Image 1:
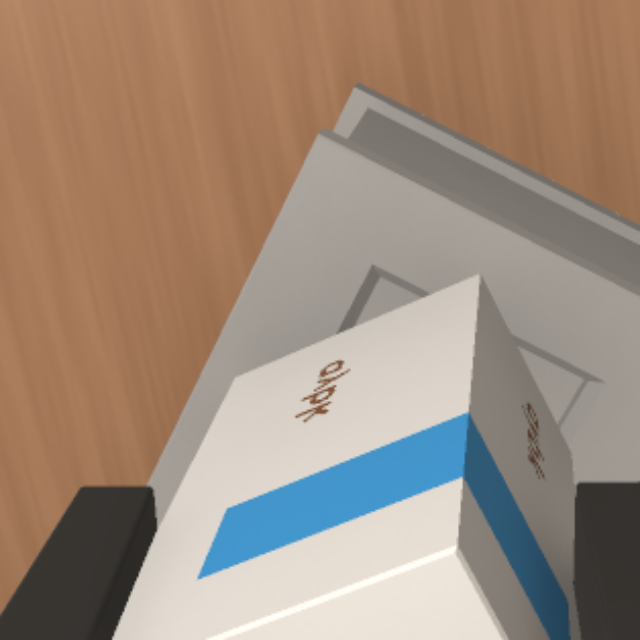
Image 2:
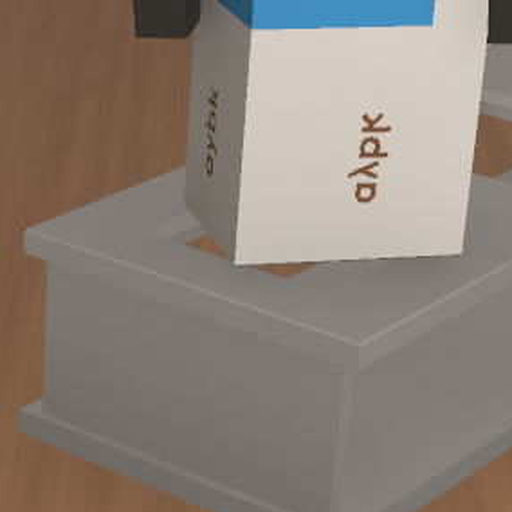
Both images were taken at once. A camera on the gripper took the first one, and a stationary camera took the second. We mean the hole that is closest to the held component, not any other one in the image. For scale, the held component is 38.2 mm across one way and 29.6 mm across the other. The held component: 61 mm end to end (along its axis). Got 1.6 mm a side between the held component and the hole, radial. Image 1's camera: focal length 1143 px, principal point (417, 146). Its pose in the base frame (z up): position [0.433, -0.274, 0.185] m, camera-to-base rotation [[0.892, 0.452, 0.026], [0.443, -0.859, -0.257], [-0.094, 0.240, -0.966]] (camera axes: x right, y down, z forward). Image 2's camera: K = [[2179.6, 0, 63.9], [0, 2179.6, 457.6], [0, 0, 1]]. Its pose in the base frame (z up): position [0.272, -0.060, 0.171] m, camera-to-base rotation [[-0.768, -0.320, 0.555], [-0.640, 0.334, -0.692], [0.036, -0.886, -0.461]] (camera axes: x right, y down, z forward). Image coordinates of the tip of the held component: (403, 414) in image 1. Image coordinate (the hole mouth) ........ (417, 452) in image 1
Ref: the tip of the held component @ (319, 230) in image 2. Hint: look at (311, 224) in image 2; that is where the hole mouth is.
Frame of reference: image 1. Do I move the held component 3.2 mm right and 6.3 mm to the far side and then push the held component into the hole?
No. Twist the held component 37° counterclockwise, as seen from its tail end. Then make that move, and push it straight in.

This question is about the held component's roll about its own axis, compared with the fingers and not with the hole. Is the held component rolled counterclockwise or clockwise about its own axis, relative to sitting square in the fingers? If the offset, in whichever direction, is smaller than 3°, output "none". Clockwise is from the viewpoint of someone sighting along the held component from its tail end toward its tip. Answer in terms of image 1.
counterclockwise
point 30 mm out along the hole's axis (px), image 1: (394, 579)
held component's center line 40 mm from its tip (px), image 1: (366, 600)
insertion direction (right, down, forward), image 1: [0.09, -0.24, 0.97]
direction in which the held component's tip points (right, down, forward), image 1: [0.08, -0.27, 0.96]
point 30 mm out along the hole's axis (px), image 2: (328, 51)
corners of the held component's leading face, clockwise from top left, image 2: (183, 206), (395, 197), (461, 256), (234, 267)
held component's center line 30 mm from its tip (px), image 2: (334, 52)
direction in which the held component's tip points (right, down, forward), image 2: [-0.03, 0.90, 0.43]
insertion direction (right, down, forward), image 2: [-0.04, 0.89, 0.46]
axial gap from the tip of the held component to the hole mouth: 1.7 mm
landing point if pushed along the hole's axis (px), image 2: (318, 240)
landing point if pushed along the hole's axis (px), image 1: (404, 408)
